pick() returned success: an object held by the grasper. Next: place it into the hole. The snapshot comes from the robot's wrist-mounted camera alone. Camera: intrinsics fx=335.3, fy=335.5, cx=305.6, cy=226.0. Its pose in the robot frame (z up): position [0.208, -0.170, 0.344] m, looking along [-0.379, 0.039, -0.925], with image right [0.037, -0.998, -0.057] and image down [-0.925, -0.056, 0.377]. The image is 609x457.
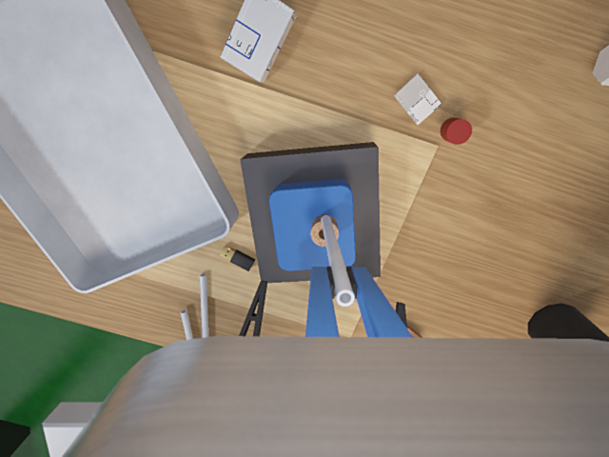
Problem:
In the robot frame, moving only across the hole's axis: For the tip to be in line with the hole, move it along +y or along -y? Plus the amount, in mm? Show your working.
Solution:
Move right ≈ -0.9 mm, along [0.05, -1.00, 0.00]
Move to the far side ≈ 12.8 mm, along [-1.00, -0.05, 0.00]
y: -0.9 × -1.0 + 12.8 × -0.05 = 0.3 mm
Answer: 0.3 mm +y
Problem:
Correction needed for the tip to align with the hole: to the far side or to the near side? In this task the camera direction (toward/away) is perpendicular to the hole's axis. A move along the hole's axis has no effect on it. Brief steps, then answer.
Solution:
Tip at (325, 219), hole at (324, 234)
Gap along the axis ≈ 2.6 mm
Pushed straight in, it lands at (325, 218)
Its miss has a component of 15.6 px to the near side
Scale that way ≈ 1.21 px/mm
Offset = 15.6 / 1.21 = 12.9 mm
Answer: Far side
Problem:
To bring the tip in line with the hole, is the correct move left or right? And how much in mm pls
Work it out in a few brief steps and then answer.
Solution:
Tip at (325, 219), hole at (324, 234)
Gap along the axis ≈ 2.6 mm
Pushed straight in, it lands at (325, 218)
Its miss has a component of 1.2 px right
Scale that way ≈ 1.31 px/mm
Offset = 1.2 / 1.31 = 0.9 mm
Answer: 0.9 mm left
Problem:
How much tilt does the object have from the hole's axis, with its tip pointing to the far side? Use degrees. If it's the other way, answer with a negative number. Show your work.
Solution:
Tip at (325, 219)
50 mm back along its center line: (330, 239)
If it were straight, that would be at (325, 249)
The difference has a component of 8.9 px to the near side
At about 1.49 px/mm, that's 8.9 / 1.49 = 6.0 mm
Its rear end leans asin(6.0 / 50) = 7° that way, so its tip points to the far side
Answer: 7
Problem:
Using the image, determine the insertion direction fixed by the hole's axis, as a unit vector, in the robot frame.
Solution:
[0.00, 0.00, -1.00]
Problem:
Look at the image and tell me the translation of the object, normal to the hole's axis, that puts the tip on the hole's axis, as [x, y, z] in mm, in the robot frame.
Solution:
[-12.9, 0.3, 0.0]
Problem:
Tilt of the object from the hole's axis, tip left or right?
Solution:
Left
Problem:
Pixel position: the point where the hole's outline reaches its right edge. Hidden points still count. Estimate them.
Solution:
(330, 234)
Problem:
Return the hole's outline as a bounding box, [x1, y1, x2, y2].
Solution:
[318, 228, 330, 239]
